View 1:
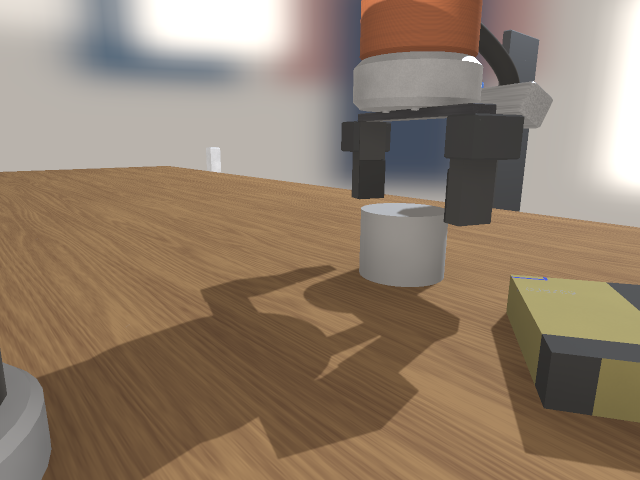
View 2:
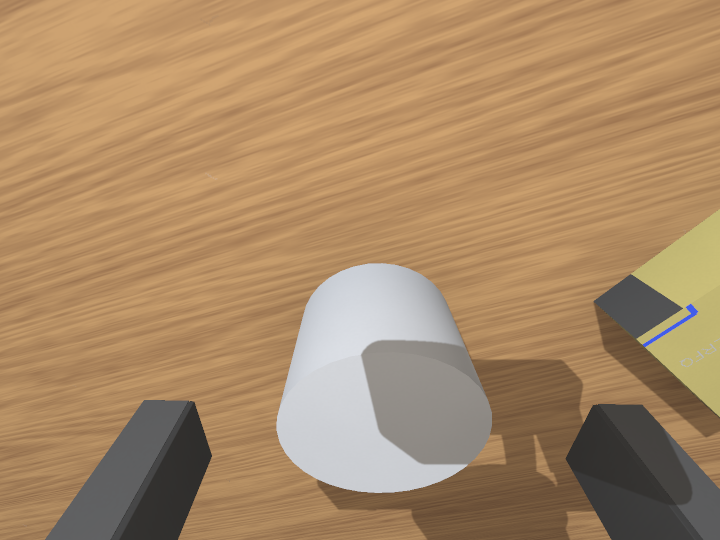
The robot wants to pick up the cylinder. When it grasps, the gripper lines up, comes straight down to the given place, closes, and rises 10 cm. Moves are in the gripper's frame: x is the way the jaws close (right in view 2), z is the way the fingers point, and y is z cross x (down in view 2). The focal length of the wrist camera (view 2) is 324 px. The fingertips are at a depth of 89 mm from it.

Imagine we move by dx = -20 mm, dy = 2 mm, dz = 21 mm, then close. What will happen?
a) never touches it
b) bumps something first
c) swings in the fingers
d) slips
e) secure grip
e

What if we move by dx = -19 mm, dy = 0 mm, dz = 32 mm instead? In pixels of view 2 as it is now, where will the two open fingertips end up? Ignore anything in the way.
(190, 348) and (474, 351)
